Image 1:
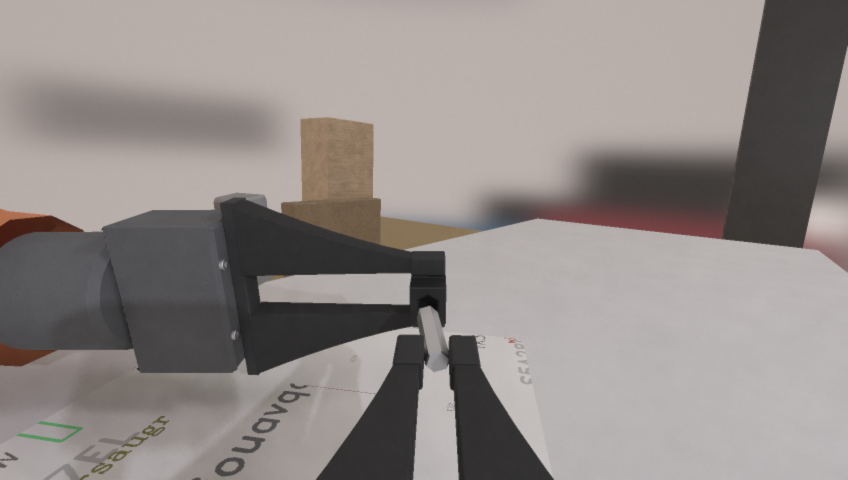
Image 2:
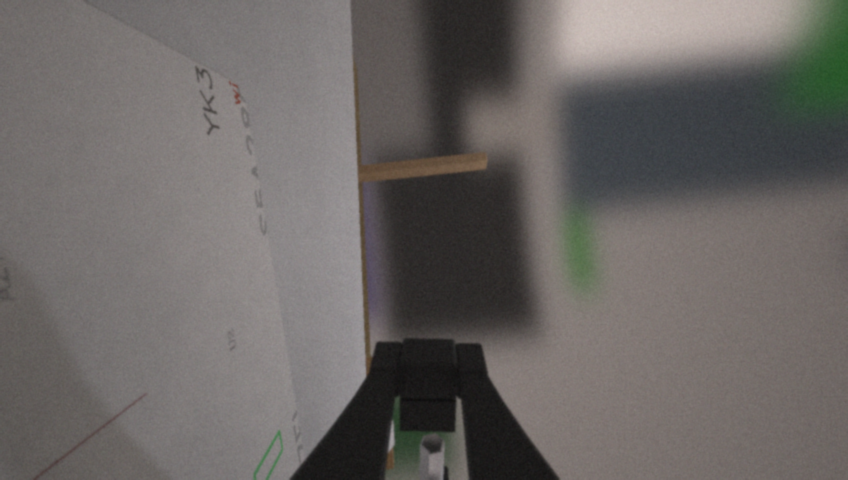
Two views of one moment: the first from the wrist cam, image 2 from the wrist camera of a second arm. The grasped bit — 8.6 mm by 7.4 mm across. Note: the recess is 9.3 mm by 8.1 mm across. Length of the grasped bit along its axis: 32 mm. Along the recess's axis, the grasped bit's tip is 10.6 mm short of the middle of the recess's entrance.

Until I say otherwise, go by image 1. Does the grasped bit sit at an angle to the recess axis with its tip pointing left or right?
left

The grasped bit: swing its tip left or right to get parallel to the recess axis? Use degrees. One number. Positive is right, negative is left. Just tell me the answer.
8

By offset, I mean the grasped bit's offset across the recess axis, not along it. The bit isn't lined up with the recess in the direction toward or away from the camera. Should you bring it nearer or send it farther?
Farther

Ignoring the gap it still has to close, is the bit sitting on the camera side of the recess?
Yes

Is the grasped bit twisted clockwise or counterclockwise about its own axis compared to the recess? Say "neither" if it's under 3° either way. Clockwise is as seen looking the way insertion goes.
clockwise

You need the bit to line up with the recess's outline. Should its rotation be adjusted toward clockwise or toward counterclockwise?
It should be adjusted toward counterclockwise.
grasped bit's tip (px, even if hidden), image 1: [427, 314]
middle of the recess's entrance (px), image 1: [427, 306]
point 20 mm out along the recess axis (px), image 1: [426, 330]
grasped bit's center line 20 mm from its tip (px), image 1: [433, 342]
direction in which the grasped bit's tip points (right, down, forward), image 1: [-0.10, -0.30, 0.95]
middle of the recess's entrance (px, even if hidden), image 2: [427, 415]
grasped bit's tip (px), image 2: [432, 442]
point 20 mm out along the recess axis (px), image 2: [426, 465]
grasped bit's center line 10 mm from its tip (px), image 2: [431, 463]
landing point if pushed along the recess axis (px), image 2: [432, 415]
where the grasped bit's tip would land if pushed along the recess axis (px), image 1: [427, 302]
